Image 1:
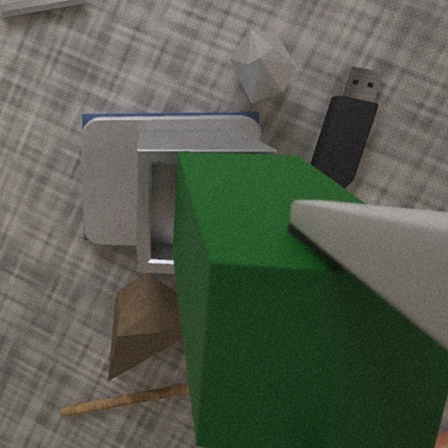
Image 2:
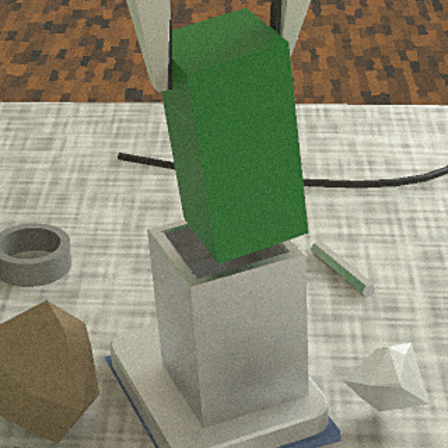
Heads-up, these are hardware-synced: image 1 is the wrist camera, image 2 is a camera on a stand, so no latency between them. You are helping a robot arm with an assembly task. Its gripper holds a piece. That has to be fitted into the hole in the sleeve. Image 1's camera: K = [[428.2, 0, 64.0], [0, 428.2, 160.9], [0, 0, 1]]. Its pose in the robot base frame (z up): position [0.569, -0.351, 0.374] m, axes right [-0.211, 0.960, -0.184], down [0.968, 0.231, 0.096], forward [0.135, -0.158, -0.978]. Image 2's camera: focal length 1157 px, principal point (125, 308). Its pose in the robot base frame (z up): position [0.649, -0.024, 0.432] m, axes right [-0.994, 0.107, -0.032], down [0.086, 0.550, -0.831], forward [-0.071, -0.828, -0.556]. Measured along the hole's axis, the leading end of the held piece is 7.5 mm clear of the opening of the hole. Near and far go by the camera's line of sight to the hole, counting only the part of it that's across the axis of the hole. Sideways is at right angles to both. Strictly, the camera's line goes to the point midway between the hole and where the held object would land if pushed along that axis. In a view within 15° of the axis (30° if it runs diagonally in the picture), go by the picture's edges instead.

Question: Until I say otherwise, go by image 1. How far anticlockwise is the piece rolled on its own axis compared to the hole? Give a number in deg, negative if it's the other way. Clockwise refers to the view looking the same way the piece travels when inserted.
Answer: -1
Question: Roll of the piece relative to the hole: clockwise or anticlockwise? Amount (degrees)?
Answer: Clockwise, 1 degree
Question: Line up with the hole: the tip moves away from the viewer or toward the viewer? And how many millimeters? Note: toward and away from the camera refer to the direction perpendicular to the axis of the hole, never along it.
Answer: Away, 1.1 mm
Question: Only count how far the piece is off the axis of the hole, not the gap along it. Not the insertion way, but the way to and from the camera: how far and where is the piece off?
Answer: 1.1 mm too close to the camera
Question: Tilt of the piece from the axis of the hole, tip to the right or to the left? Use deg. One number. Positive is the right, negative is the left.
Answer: 2
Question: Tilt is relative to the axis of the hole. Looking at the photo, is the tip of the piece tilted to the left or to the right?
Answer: To the right.
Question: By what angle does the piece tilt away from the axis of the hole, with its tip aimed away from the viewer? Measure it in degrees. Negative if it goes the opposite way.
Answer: -4
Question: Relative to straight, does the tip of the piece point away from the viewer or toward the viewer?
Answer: toward
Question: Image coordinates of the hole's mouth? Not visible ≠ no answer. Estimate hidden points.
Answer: (203, 214)
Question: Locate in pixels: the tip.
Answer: (231, 206)
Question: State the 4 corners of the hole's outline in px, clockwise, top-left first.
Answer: (151, 164), (260, 165), (254, 265), (150, 260)
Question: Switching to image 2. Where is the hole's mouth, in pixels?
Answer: (224, 241)
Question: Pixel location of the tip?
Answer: (244, 225)
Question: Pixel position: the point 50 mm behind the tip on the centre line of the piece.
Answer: (223, 75)
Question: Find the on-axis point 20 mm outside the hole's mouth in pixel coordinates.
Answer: (220, 184)
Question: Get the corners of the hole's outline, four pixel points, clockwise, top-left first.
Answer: (163, 231), (247, 208), (287, 251), (198, 277)
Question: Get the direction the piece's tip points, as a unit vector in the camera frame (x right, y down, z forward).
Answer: [0.18, 0.79, 0.59]
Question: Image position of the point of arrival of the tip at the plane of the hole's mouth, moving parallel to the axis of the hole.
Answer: (245, 246)
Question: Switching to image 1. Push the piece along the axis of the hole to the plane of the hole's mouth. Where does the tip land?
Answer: (226, 199)
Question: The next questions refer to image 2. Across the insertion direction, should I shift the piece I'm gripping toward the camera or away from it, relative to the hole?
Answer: I should shift it away from the camera.
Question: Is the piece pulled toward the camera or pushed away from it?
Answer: pulled
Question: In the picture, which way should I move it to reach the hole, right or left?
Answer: left
